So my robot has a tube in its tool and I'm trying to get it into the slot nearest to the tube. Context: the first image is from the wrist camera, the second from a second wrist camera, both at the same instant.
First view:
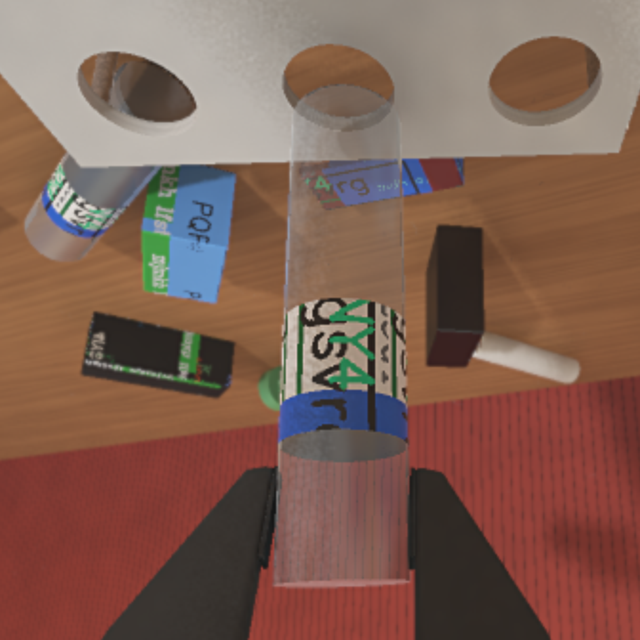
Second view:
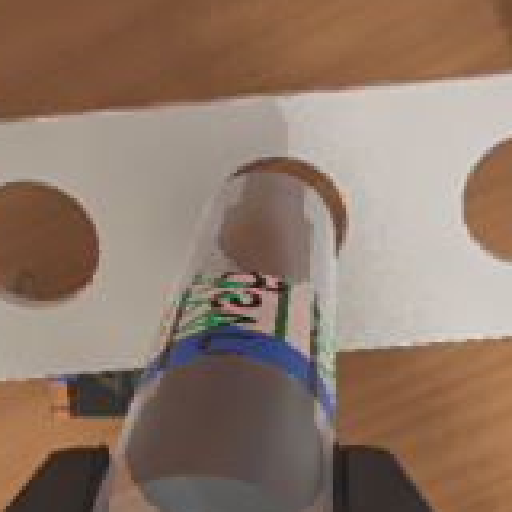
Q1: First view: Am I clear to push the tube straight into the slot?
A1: No. Shift the tube 2.3 mm left. Then slide it straight in.
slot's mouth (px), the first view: [339, 91]
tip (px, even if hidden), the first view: [347, 123]
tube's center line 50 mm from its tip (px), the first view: [345, 317]
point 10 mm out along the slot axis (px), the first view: [337, 126]
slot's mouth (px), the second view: [279, 223]
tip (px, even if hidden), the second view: [266, 235]
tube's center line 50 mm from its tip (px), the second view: [245, 349]
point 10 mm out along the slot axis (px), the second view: [278, 240]
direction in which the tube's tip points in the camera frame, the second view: [0.04, -0.43, 0.90]
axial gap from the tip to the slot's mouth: 8.8 mm
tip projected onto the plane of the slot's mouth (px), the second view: [267, 221]
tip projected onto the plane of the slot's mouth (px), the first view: [348, 93]
